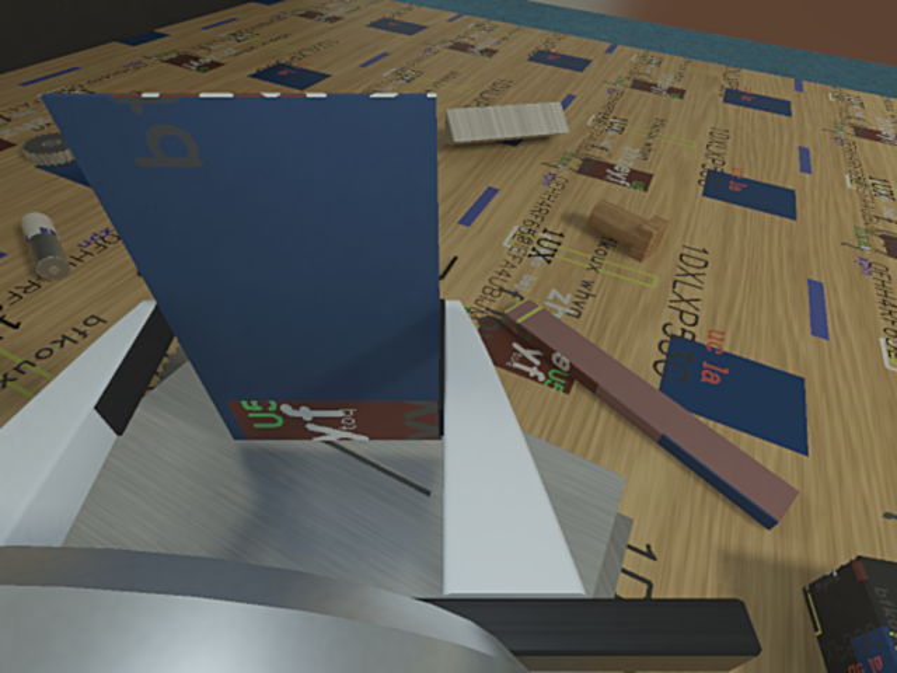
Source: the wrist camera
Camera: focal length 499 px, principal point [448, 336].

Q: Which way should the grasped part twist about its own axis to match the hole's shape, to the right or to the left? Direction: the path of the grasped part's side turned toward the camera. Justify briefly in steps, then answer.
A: Across its tip, its midline runs from [240, 439] to [436, 439]
Matched to the hole, that would run from [262, 402] to [424, 480]
So it's rolled about 27° to the right
Answer: left

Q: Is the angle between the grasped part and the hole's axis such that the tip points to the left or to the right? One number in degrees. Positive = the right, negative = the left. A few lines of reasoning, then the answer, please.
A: Tip at [338, 439]
50 mm back along its center line: [296, 293]
If it were straight, that would be at [312, 294]
The difference has a component of 15.6 px to the left
At about 5.5 px/mm, that's 15.6 / 5.5 = 2.8 mm
Its back end leans asin(2.8 / 50) = 3° that way, so its tip points to the right
Answer: 3
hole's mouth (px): [339, 446]
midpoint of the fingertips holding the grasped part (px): [306, 313]
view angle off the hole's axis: 33°
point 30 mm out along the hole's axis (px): [326, 374]
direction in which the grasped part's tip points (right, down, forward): [0.00, 0.70, 0.72]
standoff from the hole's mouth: 3.4 mm
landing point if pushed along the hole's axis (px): [339, 446]
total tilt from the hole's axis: 3°
